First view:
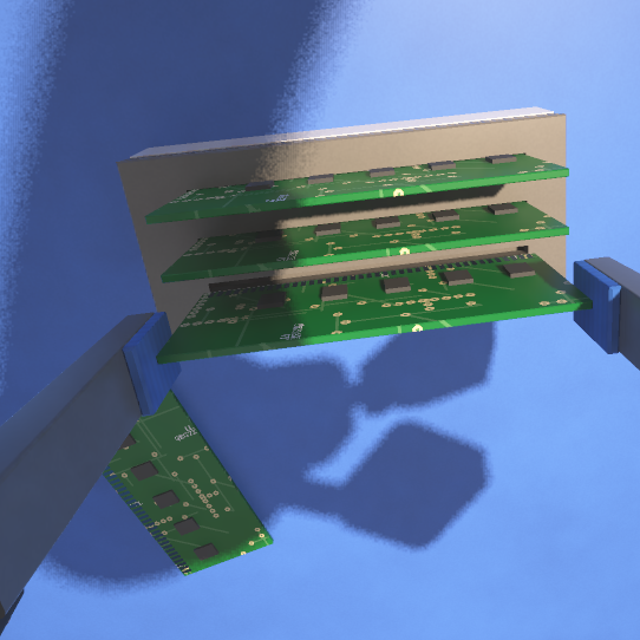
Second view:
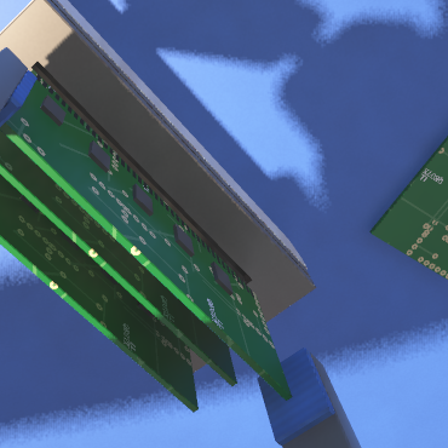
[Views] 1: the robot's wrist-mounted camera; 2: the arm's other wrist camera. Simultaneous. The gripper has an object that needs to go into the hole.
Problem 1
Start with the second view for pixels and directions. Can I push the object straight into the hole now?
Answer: Yes. It's lined up and straight, so slide it straight in.
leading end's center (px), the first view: [372, 275]
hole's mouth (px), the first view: [371, 268]
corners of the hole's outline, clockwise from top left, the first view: [213, 283], [523, 245], [523, 254], [215, 291]
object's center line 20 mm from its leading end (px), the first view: [375, 302]
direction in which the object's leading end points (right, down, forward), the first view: [-0.10, -0.35, 0.93]
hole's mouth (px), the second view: [150, 181]
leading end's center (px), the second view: [151, 192]
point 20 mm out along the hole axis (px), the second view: [154, 217]
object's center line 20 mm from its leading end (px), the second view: [155, 231]
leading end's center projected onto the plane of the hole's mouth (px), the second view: [150, 181]
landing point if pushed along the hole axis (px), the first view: [371, 268]
